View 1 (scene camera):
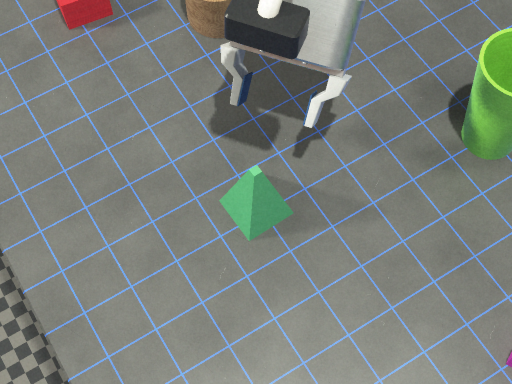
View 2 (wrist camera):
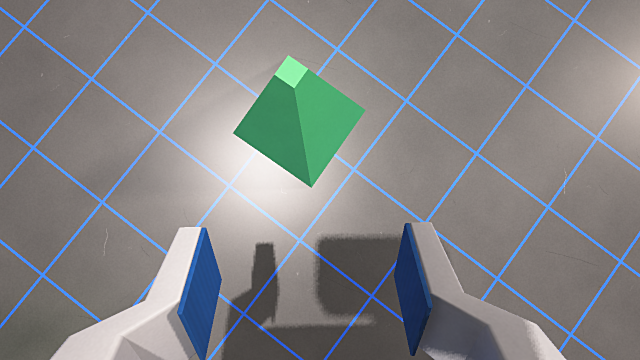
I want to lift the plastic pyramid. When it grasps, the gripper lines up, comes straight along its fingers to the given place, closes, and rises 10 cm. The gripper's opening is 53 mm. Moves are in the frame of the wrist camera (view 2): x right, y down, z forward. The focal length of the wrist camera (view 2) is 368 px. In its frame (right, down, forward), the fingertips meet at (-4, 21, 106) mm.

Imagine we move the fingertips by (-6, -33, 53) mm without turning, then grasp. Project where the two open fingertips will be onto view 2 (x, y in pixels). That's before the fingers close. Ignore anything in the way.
(235, 152) and (357, 150)

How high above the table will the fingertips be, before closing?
13 mm

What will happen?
It slips out as the fingers close.

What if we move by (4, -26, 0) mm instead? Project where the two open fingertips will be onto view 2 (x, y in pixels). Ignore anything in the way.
(227, 163) and (411, 159)

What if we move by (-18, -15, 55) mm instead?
(210, 194) and (331, 191)
